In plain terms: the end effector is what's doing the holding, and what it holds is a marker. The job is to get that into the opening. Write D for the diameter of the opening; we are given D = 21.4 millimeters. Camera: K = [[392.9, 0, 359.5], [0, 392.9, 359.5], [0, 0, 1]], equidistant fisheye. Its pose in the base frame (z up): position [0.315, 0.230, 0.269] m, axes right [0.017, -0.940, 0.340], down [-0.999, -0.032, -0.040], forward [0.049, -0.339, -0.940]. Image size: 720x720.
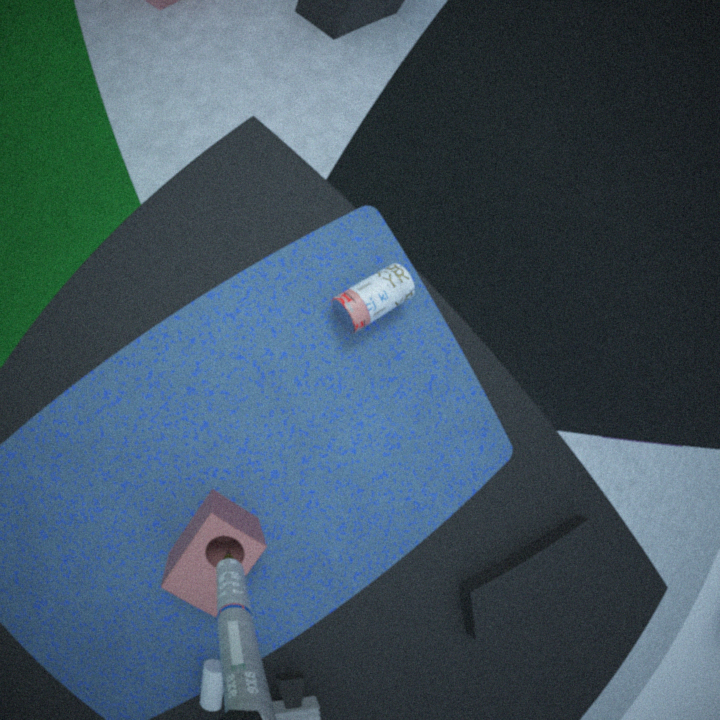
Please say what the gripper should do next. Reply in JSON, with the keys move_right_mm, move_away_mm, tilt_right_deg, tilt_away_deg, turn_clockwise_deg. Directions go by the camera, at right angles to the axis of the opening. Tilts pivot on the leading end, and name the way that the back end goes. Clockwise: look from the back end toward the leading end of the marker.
{"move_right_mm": -1.9, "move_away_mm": 0.5, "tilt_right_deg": 0, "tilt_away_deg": 0, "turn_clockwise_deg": 0}
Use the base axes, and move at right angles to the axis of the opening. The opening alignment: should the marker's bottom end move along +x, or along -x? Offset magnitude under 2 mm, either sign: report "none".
none
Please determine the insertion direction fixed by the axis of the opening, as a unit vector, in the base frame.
[0.00, 0.00, -1.00]
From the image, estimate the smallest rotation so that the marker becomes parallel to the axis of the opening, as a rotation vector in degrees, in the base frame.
[0, 0, 0]
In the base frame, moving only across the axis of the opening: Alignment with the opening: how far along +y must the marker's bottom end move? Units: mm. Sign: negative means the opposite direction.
+1.9
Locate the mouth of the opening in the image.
(224, 553)
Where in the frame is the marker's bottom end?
(228, 552)
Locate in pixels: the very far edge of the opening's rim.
(226, 570)
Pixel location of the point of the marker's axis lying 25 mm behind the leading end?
(230, 574)
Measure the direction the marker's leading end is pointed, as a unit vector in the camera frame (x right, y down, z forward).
[-0.34, 0.04, 0.94]
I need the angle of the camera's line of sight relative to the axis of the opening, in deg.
25.3
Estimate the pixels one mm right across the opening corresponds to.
1.8
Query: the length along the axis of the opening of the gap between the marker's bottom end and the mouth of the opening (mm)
0.2
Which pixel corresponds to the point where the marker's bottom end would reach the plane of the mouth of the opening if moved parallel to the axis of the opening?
(228, 552)
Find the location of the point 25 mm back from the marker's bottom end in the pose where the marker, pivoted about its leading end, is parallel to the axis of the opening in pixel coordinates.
(230, 574)
